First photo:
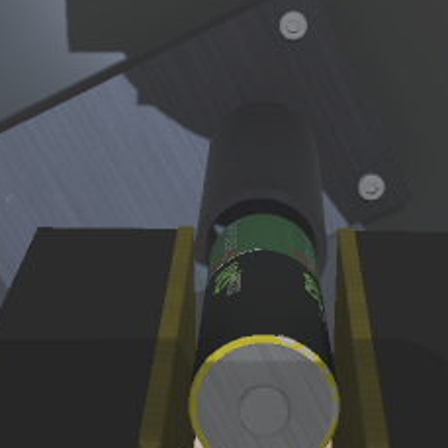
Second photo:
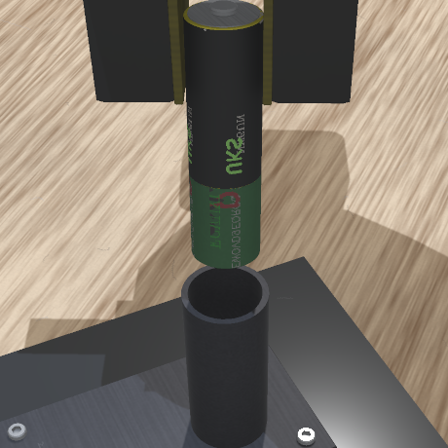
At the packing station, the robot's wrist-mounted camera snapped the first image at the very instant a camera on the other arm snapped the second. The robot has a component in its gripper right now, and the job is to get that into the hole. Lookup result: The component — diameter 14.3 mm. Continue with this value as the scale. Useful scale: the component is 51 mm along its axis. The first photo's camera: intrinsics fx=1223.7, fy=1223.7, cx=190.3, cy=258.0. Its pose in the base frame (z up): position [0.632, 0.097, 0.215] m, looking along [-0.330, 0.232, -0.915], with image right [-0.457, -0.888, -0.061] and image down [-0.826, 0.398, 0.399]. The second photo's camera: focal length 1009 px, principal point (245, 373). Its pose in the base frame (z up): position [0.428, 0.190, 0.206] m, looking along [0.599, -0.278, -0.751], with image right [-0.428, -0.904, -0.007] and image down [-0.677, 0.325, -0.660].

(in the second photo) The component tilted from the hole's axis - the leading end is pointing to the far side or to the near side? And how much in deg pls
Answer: 8° to the near side
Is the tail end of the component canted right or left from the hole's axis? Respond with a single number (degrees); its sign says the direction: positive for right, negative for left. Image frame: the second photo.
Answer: 1
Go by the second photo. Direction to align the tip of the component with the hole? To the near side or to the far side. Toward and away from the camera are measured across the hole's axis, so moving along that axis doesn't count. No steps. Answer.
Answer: near side
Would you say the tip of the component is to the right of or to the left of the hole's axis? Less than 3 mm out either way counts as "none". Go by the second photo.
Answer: none
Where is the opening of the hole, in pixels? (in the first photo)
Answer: (260, 251)
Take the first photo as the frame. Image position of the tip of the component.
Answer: (262, 265)
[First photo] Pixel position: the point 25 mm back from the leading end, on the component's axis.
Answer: (263, 324)
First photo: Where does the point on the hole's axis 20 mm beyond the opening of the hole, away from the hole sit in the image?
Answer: (259, 313)
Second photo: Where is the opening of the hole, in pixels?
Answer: (225, 292)
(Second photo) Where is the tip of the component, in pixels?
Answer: (225, 250)
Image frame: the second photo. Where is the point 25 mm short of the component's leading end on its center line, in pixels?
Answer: (224, 141)
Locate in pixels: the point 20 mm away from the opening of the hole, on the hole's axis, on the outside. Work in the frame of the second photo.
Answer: (222, 220)
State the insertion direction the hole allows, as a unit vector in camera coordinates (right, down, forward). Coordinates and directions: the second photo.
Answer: [0.01, 0.66, 0.75]
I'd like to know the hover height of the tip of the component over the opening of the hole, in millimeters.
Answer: 9.9
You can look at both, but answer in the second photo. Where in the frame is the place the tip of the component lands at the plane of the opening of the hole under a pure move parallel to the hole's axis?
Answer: (226, 285)
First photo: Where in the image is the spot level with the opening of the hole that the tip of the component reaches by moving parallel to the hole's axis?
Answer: (263, 236)
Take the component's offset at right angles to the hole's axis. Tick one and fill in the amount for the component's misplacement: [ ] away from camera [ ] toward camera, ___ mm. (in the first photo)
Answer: Toward camera, 2.2 mm
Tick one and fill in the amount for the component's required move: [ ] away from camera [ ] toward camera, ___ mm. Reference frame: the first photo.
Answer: Away from camera, 2.2 mm
